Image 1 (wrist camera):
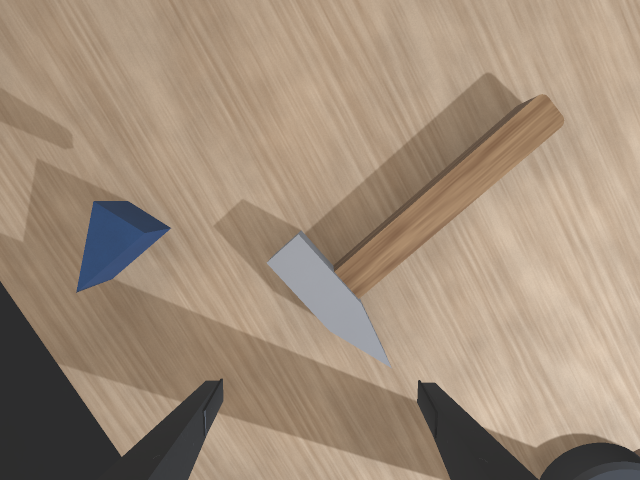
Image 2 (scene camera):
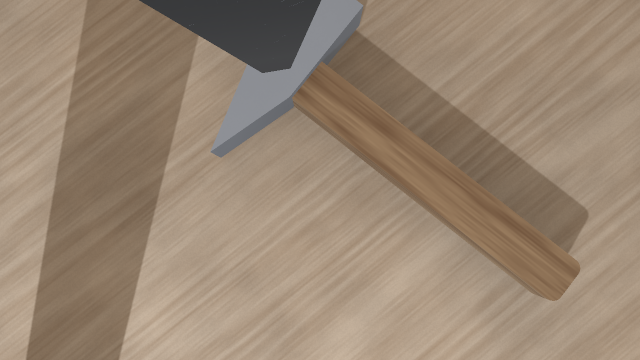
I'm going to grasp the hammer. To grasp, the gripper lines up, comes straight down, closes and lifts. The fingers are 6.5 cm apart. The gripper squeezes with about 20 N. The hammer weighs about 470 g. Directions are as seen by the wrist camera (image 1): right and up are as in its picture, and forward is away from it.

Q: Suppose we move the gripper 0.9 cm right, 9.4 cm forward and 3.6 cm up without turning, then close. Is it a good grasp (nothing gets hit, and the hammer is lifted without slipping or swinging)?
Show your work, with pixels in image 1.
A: Open fingertips: (282, 262) and (385, 263)
Their height above the table: 1.6 cm
Way in: a finger hits the hammer at (279, 259).
Answer: No

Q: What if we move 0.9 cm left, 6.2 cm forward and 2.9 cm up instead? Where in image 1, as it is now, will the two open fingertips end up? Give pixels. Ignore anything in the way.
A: (242, 278) and (364, 279)

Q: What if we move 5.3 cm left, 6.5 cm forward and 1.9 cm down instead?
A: (163, 367) and (283, 368)

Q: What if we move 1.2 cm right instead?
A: (260, 389) and (454, 391)

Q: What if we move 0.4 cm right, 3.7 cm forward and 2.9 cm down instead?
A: (257, 413) and (401, 415)
